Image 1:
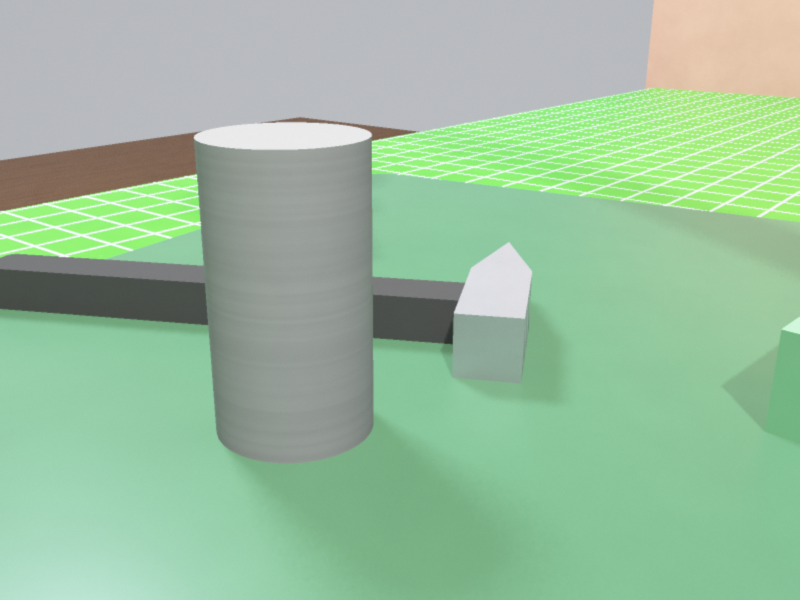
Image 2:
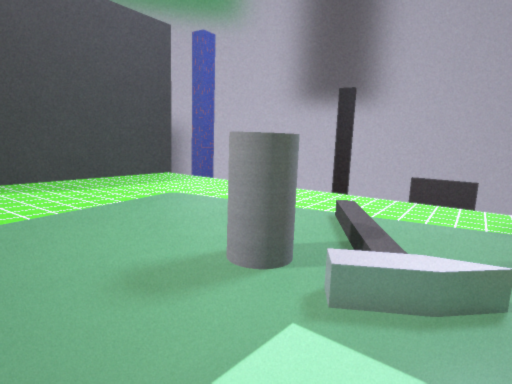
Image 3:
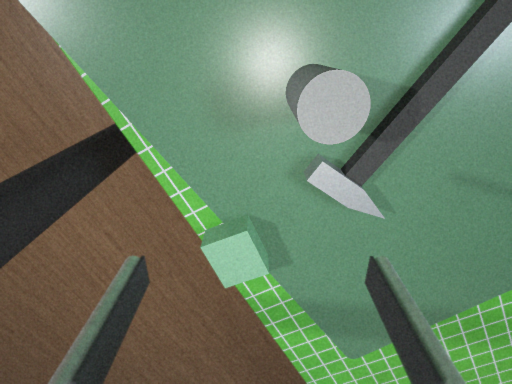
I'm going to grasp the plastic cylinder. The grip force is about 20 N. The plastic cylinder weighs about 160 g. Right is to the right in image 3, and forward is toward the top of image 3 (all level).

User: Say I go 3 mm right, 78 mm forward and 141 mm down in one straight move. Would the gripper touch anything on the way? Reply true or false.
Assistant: false
